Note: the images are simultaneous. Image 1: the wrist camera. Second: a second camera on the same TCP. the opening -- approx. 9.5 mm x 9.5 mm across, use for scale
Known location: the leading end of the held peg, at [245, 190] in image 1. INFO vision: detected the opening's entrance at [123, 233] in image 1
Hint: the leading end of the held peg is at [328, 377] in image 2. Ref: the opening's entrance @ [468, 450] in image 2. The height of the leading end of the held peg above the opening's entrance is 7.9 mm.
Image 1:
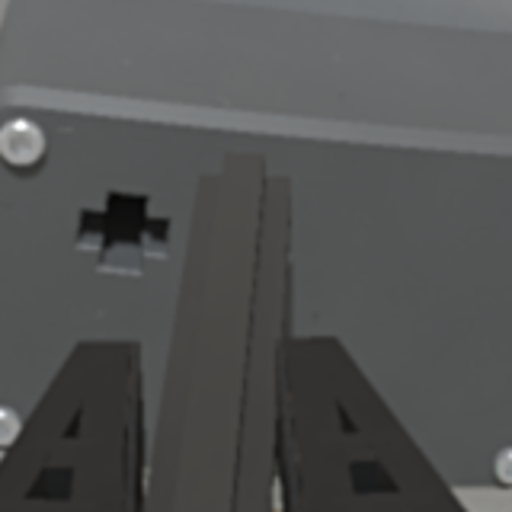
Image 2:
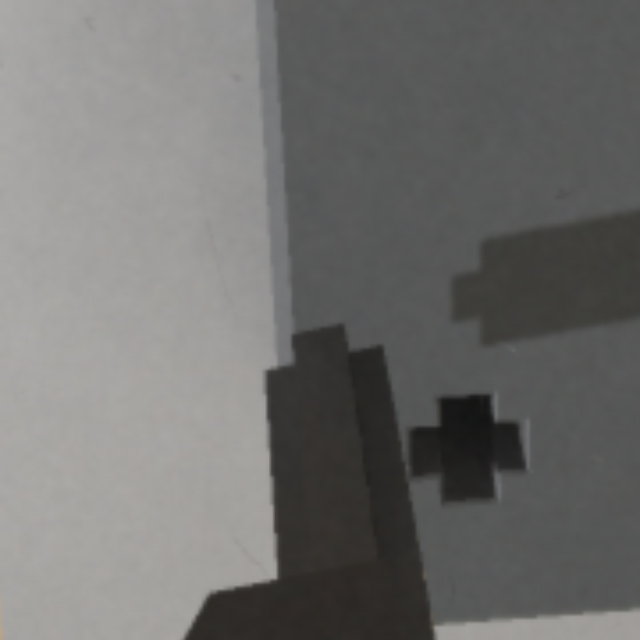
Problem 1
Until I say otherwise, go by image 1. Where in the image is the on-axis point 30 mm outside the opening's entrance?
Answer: [112, 399]

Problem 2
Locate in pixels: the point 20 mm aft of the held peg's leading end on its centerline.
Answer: [232, 306]

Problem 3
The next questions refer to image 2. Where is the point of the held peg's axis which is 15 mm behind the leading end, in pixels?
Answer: [342, 495]

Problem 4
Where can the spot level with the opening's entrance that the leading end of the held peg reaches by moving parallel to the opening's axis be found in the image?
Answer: [327, 331]

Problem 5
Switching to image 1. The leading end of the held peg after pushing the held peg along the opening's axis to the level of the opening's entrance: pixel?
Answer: [242, 154]

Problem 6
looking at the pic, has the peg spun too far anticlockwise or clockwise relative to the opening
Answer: anticlockwise

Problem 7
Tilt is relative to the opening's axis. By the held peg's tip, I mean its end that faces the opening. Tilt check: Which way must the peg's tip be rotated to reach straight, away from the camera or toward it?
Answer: The tip must be rotated 3° away from the camera.

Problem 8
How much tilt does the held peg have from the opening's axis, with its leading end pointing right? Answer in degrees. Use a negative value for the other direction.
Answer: 5

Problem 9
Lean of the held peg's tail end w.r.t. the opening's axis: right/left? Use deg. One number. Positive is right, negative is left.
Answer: -5

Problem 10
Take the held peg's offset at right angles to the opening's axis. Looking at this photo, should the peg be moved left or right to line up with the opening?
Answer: It should be moved left.

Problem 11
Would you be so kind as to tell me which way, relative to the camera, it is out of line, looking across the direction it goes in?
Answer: Toward the camera

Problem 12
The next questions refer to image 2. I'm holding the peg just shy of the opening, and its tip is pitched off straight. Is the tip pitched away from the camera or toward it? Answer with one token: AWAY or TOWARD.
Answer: TOWARD

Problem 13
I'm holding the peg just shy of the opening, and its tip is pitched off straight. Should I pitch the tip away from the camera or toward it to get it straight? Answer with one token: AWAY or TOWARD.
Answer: AWAY
